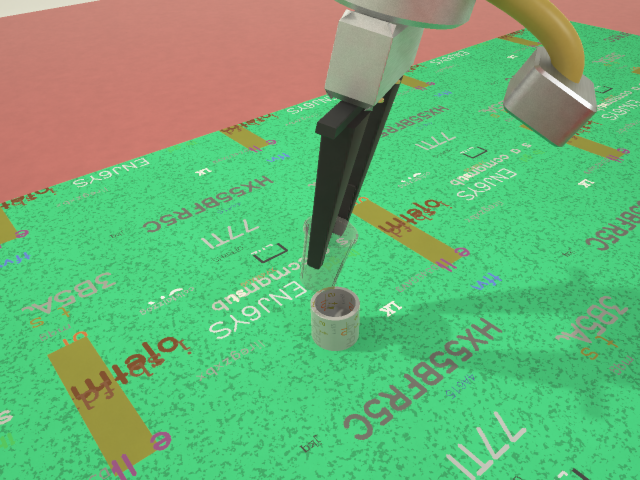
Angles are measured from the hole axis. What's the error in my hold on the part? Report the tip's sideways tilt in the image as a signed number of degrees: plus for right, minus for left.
-13°

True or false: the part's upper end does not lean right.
false

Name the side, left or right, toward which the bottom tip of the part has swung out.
left

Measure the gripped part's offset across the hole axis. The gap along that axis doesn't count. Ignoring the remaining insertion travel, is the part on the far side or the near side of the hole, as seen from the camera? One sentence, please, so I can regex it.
It is on the far side.

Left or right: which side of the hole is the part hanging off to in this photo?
left

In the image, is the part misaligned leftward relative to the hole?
Yes
